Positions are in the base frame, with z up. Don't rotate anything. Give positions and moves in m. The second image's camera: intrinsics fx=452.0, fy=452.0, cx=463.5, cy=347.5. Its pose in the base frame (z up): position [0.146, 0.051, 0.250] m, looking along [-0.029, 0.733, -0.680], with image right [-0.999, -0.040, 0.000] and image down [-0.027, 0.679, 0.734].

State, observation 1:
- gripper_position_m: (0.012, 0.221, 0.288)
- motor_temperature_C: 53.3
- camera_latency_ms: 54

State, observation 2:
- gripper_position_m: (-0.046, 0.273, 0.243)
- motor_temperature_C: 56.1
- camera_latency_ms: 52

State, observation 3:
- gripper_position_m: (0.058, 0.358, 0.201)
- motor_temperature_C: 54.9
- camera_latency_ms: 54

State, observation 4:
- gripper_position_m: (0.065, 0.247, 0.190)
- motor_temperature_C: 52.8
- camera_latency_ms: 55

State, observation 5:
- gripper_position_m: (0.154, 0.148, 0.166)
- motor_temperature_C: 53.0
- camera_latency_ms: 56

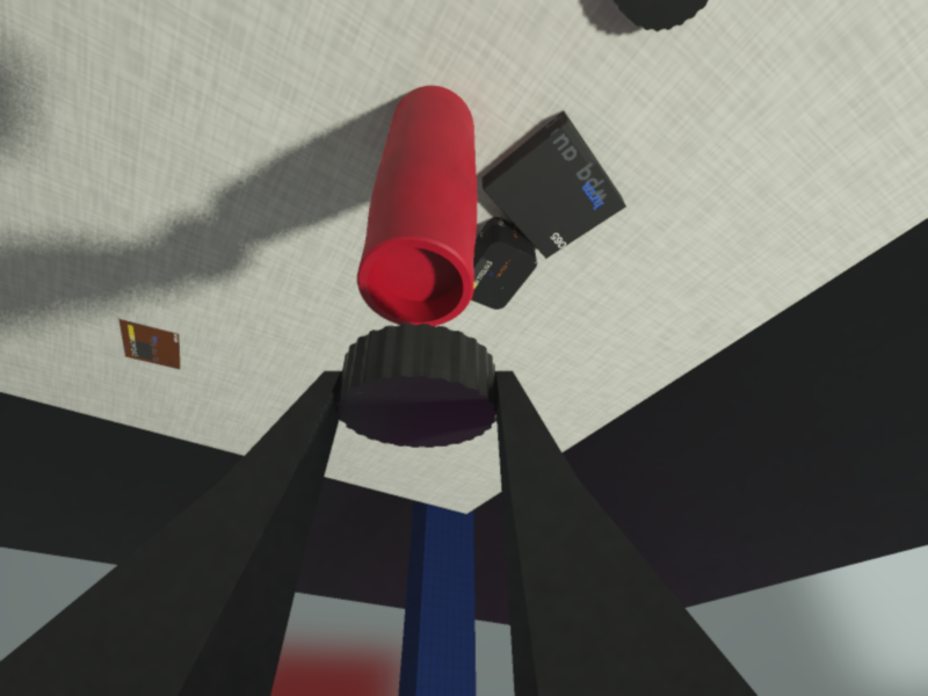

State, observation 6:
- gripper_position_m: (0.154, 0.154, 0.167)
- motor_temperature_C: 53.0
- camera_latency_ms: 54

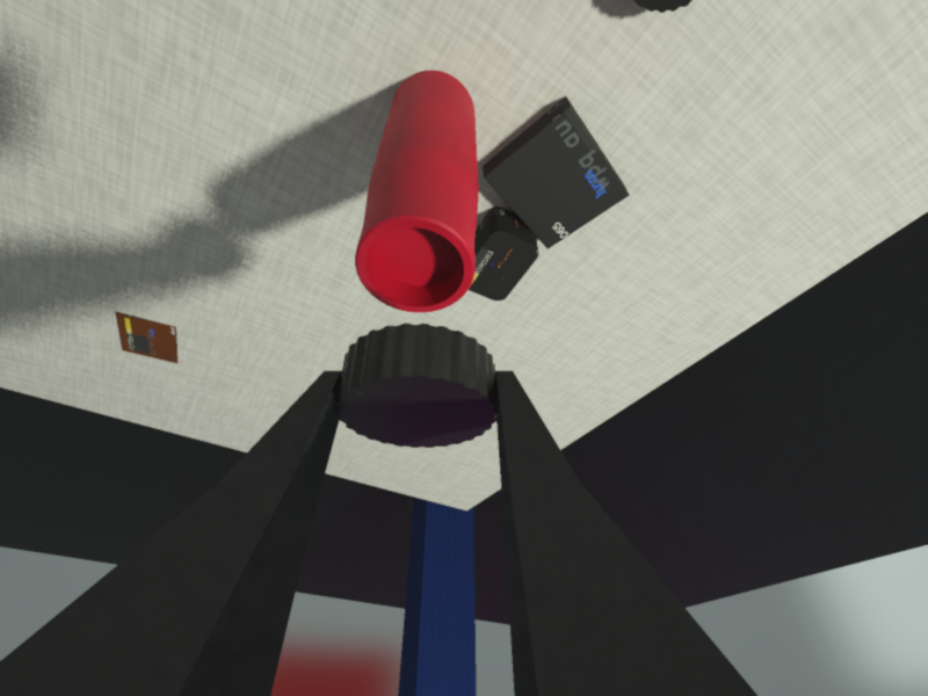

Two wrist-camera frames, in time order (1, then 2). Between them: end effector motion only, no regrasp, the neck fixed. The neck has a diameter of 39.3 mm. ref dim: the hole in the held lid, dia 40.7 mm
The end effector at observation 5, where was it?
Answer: (0.154, 0.148, 0.166)
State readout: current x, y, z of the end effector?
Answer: (0.154, 0.154, 0.167)
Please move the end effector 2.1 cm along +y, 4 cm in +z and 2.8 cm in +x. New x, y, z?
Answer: (0.182, 0.175, 0.207)
